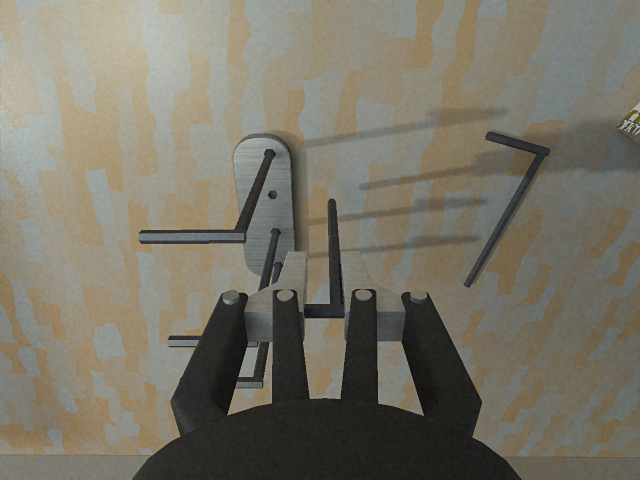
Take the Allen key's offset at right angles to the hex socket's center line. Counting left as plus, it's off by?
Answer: -28.3 mm

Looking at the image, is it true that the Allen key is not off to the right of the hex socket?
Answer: No

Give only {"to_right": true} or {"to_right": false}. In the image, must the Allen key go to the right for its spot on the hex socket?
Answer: {"to_right": false}

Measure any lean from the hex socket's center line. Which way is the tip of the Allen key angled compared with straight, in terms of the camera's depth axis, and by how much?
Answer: Away from the camera, 2°

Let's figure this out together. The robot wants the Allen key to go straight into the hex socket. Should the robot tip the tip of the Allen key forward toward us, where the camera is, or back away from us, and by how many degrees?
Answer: Forward toward us, 2 degrees.

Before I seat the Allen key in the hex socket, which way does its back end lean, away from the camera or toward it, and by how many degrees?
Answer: Toward the camera, by 2 degrees.
